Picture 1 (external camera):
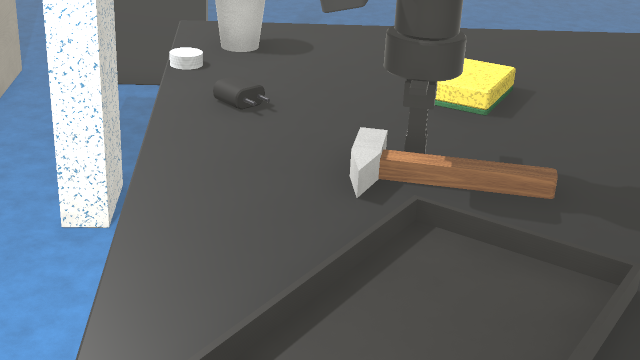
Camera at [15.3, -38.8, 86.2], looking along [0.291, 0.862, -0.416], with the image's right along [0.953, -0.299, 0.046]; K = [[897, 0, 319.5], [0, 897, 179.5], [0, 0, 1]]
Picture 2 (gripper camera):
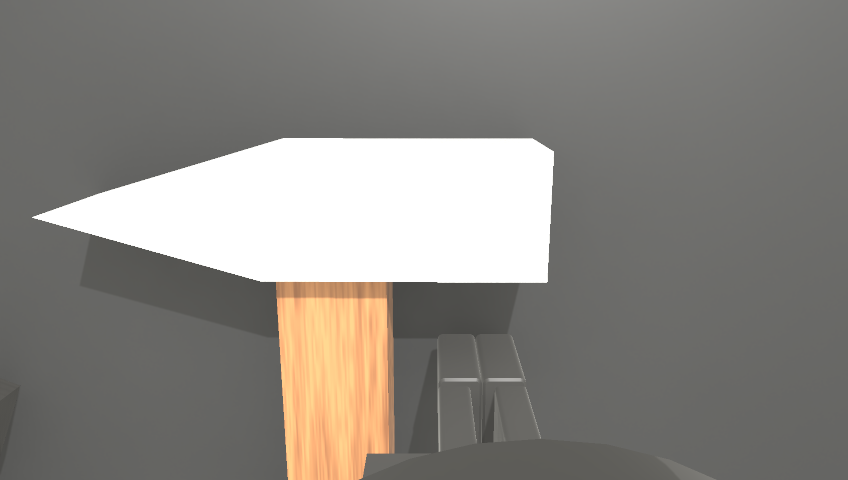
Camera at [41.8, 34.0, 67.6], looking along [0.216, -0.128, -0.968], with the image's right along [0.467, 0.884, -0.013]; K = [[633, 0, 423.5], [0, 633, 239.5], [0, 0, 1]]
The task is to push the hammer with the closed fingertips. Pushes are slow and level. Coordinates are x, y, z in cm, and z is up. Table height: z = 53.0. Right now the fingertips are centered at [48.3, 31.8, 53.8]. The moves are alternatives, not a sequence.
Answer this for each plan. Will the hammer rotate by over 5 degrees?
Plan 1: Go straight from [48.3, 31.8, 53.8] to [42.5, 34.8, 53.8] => Yes
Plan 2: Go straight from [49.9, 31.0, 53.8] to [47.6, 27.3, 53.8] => Yes
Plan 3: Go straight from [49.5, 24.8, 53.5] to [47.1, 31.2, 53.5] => Yes
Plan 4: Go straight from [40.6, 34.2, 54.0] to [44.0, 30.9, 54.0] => No
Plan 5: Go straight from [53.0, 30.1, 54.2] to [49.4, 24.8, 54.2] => Yes
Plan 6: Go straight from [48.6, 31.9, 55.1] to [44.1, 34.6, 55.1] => Yes
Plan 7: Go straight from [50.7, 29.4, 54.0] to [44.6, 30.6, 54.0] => Yes
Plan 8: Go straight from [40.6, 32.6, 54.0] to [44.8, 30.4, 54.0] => No
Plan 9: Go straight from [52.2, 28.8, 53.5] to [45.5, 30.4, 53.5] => Yes
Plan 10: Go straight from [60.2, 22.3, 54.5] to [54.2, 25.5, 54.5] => No
